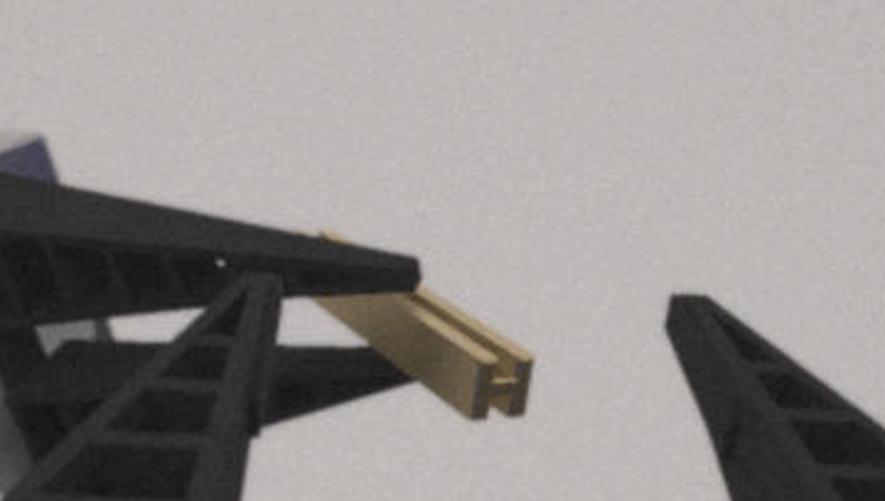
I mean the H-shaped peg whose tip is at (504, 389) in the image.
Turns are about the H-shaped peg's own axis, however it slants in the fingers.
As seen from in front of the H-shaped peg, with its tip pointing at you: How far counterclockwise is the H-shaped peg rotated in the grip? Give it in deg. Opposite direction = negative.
-21

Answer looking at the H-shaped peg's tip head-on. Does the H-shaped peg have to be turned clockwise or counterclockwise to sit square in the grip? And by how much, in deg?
Counterclockwise, 21°

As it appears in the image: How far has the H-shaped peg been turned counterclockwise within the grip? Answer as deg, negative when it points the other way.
-21
